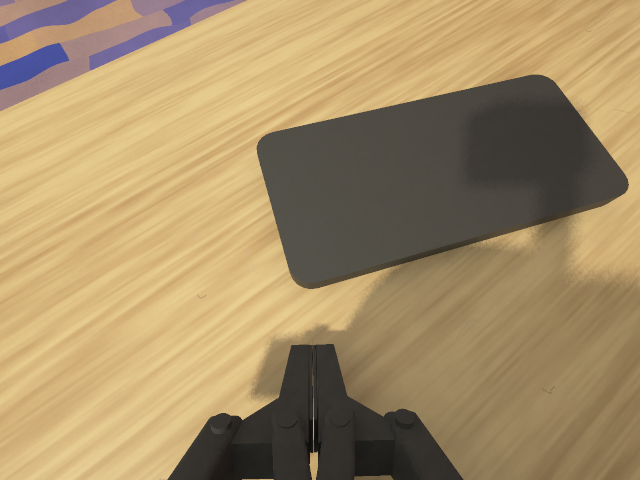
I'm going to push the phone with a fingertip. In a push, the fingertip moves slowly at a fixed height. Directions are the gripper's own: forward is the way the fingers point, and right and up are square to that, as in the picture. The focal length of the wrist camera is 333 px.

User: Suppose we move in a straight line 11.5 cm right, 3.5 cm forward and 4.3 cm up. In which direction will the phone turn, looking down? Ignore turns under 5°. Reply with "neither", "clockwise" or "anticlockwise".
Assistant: neither
